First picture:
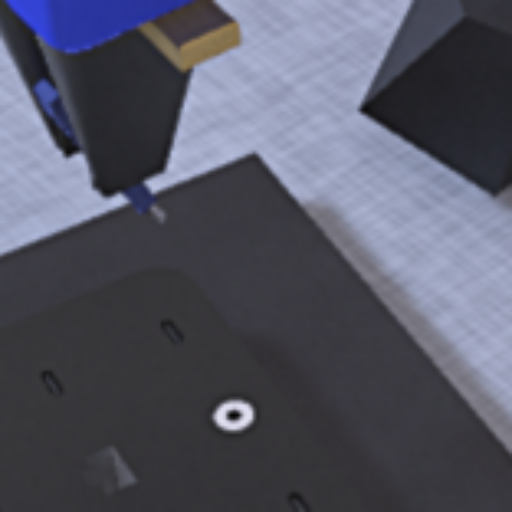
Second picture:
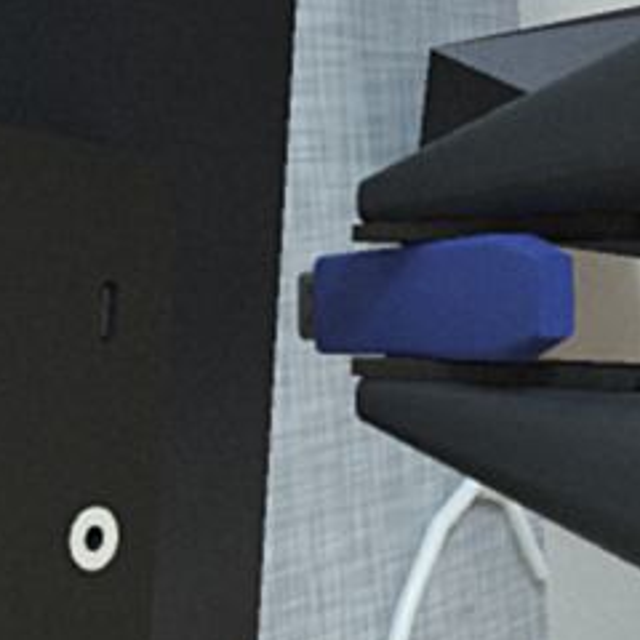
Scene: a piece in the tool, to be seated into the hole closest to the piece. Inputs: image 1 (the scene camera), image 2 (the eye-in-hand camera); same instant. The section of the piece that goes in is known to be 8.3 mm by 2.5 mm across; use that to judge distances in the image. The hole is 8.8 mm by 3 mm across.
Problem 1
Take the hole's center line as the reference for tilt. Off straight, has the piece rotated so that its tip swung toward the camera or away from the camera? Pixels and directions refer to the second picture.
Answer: Away from the camera

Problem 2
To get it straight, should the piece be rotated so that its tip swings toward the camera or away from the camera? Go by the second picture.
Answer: Toward the camera

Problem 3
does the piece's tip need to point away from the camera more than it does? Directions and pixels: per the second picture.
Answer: no

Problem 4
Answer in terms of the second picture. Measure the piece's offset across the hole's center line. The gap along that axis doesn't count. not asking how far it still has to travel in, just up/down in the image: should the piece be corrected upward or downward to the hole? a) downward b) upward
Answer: a

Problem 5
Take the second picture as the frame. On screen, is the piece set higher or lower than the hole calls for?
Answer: higher

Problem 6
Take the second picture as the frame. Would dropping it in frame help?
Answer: Yes
